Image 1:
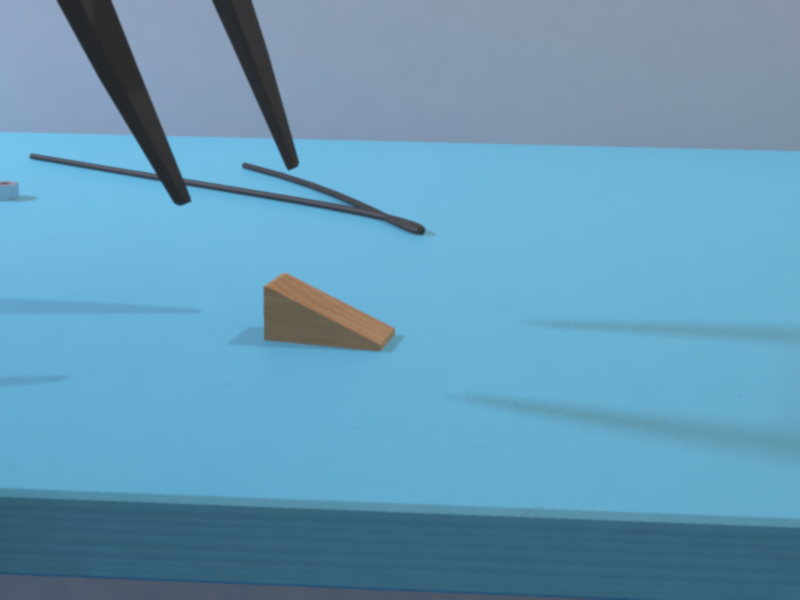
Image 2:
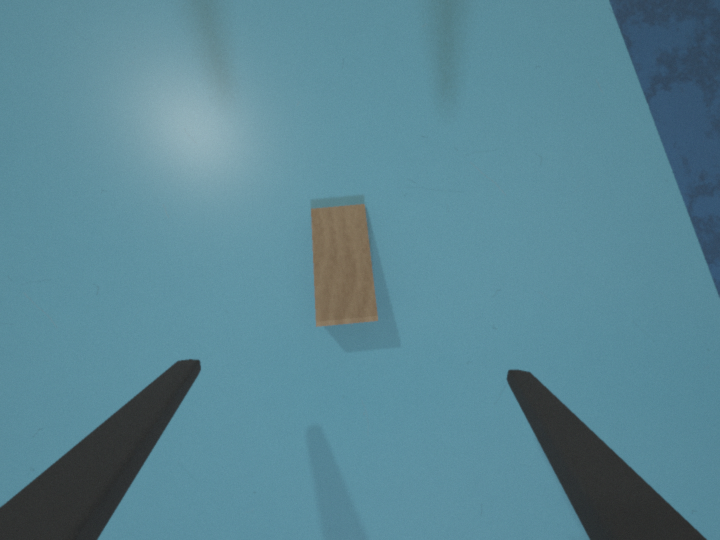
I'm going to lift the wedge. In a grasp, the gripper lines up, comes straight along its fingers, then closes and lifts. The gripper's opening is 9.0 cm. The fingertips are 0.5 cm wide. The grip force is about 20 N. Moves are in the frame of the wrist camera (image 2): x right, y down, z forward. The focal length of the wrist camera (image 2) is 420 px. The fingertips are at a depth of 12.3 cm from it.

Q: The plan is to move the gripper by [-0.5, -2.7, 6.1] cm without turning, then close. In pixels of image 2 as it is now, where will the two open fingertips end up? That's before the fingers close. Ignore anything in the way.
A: [241, 271] and [447, 278]

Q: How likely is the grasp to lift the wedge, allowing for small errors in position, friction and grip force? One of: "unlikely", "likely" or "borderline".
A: likely
